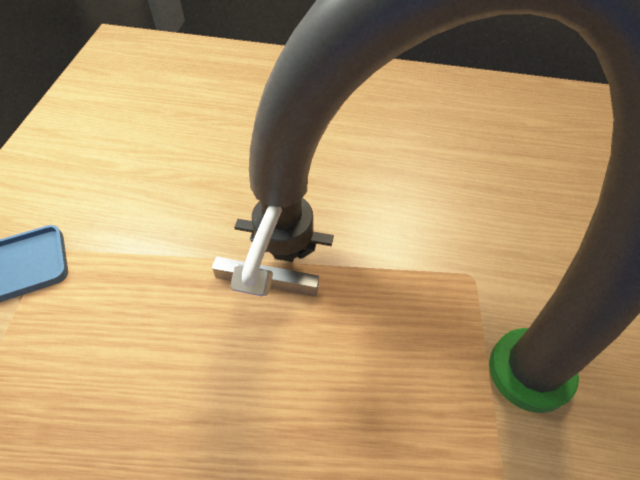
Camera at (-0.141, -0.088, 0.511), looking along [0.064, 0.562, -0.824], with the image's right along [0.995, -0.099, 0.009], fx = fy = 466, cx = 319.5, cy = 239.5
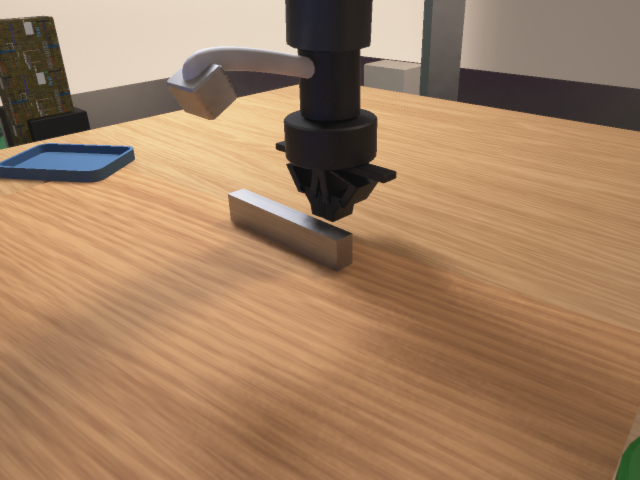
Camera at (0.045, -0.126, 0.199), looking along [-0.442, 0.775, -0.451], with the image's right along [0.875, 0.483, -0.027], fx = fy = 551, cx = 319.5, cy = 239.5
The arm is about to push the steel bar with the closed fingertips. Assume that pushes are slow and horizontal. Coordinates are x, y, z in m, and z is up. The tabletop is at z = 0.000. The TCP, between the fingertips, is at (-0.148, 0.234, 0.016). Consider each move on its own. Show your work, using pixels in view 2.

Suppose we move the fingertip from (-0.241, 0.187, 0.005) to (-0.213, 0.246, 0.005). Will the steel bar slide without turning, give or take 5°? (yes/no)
Center of mass: (285, 226)
Path: (207, 227) to (274, 207)
Looking along the push, its line passes 0.053 m left of the center of mass.
Pushing on the left turns it clockwise.
Answer: no

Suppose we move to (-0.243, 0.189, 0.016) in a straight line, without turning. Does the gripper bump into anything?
Path of the gripper's tip: (332, 213) to (204, 213)
Height above the table: 0.016 m to 0.016 m
After 0.022 m, a finger hits the steel bar at (306, 214).
Answer: Yes.

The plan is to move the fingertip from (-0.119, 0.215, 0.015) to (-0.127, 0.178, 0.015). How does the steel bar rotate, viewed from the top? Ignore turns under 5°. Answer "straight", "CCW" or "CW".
Center of mass: (285, 226)
Path: (354, 231) to (321, 249)
Looking along the push, its line passes 0.051 m left of the center of mass.
Pushing on the left turns it clockwise.
Answer: CW
